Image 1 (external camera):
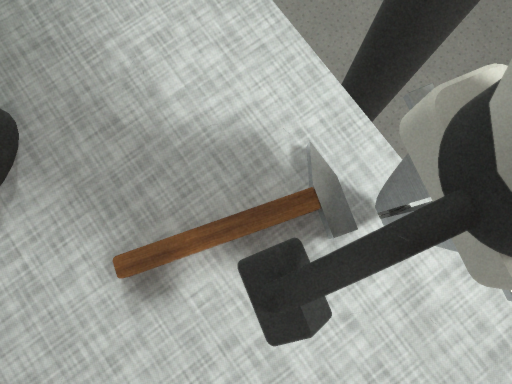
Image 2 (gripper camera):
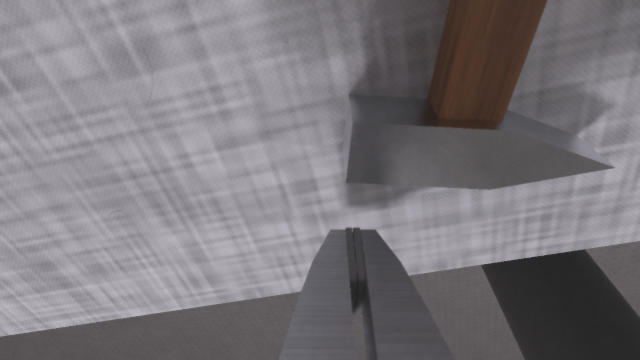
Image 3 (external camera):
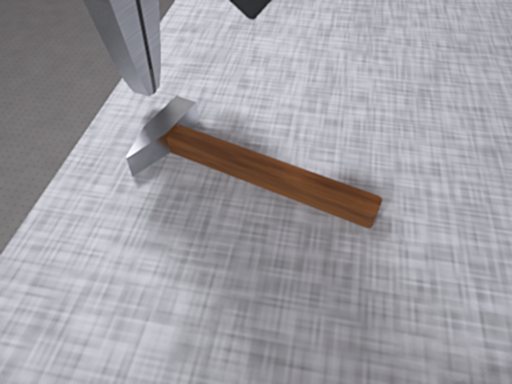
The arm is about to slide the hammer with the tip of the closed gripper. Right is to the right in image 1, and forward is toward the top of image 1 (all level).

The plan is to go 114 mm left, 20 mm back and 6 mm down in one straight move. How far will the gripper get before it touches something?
About 19 mm
